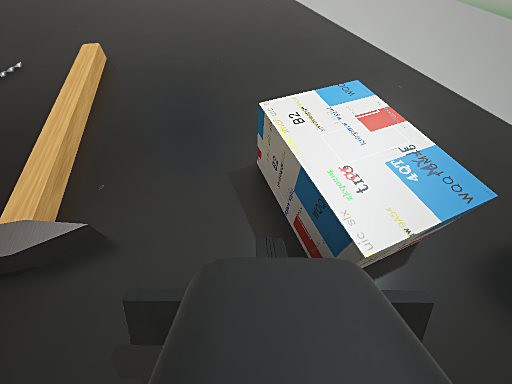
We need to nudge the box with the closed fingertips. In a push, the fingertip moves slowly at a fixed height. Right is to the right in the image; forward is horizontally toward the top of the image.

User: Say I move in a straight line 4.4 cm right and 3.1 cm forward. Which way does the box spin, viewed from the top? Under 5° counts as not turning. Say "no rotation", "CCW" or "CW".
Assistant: CCW

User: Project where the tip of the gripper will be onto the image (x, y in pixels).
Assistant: (331, 202)

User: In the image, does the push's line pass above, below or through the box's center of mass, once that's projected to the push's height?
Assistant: Below it

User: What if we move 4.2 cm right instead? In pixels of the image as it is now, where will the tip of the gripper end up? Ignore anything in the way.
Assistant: (338, 246)

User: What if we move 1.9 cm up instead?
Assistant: (271, 233)
